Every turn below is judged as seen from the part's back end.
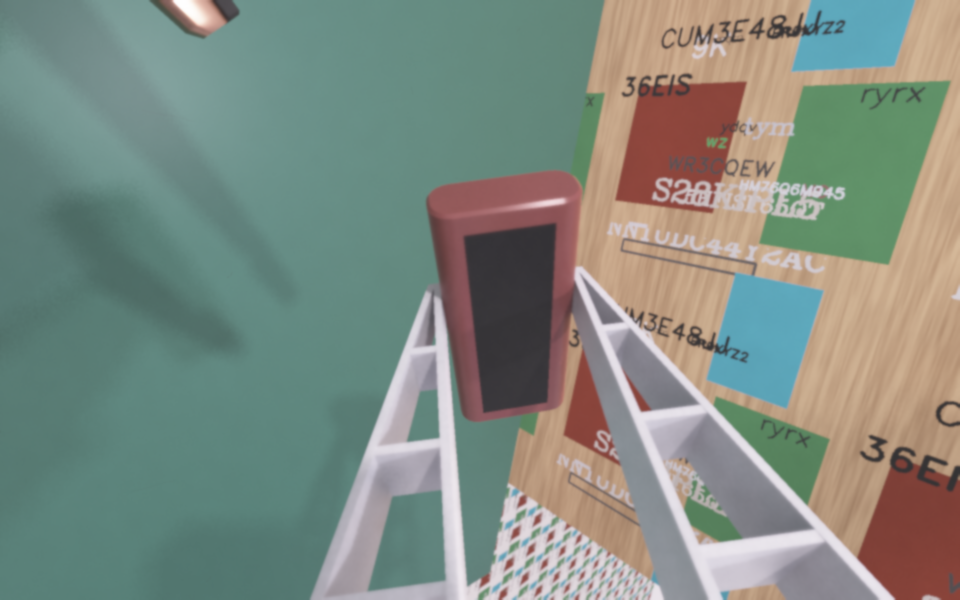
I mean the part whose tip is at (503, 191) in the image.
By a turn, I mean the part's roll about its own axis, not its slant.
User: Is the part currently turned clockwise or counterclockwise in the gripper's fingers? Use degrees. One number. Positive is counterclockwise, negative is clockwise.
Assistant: -2
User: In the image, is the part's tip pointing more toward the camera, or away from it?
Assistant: Toward
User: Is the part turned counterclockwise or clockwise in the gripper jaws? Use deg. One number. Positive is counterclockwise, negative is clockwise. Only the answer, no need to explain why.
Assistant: -2
